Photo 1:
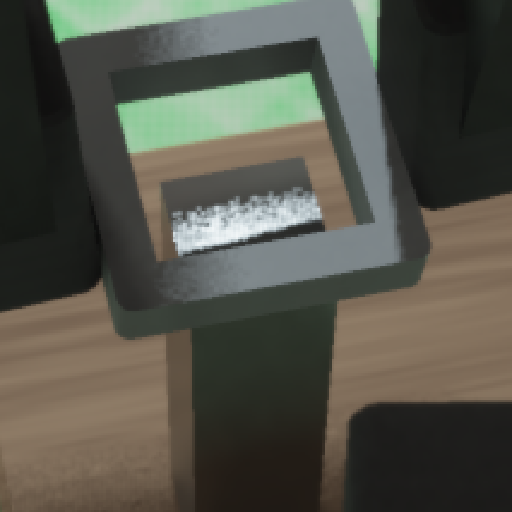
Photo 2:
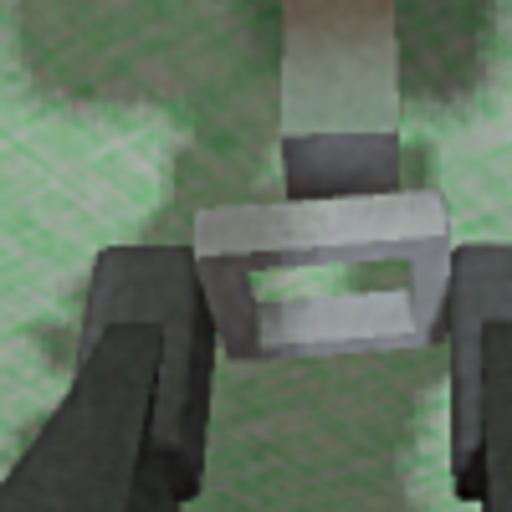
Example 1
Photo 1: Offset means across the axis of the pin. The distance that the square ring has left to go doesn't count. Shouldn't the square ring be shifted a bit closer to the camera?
No
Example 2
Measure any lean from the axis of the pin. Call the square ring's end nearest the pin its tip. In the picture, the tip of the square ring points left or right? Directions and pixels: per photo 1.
left
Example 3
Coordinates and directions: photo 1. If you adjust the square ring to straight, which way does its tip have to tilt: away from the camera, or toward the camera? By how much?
Toward the camera, 6 degrees
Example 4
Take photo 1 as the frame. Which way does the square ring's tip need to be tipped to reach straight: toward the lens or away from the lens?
Toward the lens, by 6°.
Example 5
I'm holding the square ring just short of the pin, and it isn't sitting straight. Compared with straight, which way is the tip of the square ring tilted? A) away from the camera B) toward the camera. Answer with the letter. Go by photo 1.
A
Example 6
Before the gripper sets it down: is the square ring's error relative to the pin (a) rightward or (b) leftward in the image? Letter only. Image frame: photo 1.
b
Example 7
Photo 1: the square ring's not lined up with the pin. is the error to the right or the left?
to the left
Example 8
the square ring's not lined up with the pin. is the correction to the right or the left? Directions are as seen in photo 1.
to the right
